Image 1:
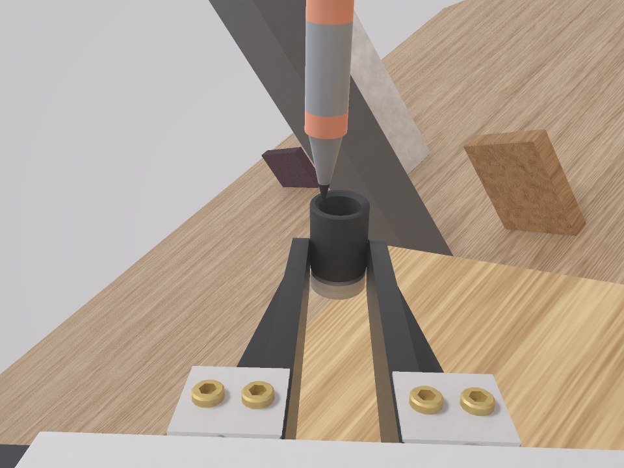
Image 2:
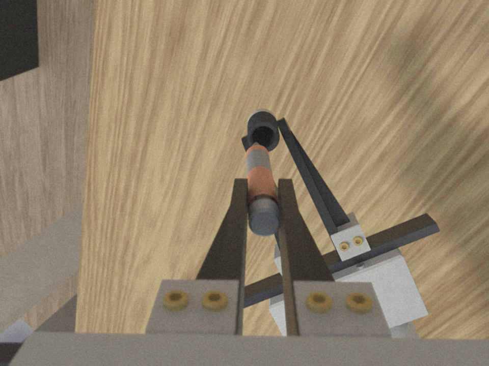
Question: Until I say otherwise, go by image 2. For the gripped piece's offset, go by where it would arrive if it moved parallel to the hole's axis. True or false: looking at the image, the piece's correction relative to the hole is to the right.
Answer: True

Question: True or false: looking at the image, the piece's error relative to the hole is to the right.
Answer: False

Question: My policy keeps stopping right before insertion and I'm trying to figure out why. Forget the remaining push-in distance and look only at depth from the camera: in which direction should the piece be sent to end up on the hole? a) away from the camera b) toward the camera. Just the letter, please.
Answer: b

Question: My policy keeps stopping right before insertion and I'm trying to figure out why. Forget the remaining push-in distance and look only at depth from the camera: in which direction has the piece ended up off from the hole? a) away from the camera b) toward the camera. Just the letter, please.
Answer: a

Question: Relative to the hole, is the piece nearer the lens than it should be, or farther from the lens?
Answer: Farther
